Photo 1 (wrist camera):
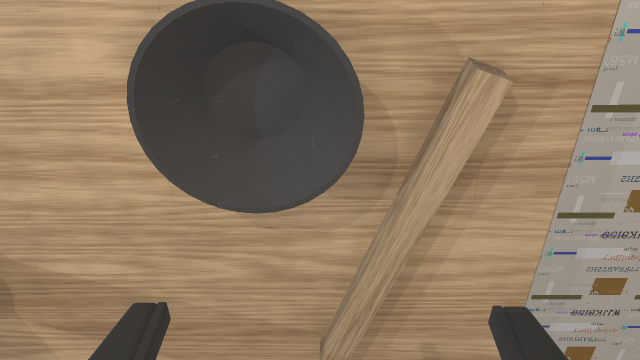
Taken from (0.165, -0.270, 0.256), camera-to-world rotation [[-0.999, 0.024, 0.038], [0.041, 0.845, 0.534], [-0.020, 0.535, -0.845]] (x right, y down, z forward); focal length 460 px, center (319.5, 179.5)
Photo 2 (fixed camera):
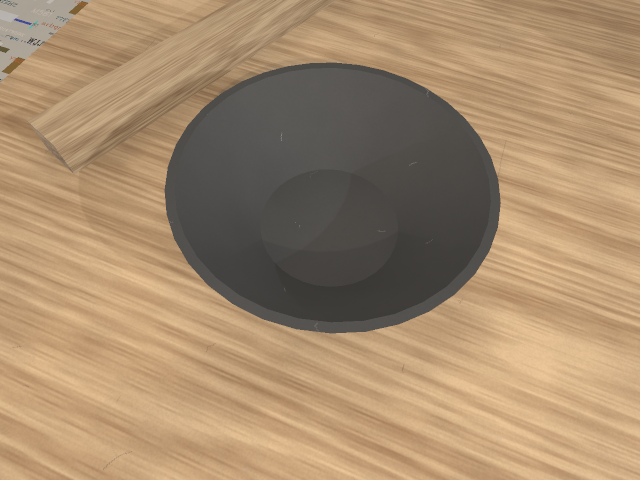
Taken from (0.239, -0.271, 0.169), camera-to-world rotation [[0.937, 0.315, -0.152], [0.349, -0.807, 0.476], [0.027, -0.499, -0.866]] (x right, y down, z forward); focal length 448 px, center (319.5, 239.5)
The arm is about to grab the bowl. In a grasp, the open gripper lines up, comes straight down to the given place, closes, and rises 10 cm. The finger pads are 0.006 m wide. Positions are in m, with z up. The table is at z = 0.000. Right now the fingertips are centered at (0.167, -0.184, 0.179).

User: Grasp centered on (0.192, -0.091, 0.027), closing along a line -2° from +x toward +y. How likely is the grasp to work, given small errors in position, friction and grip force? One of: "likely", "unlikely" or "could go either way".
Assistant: unlikely
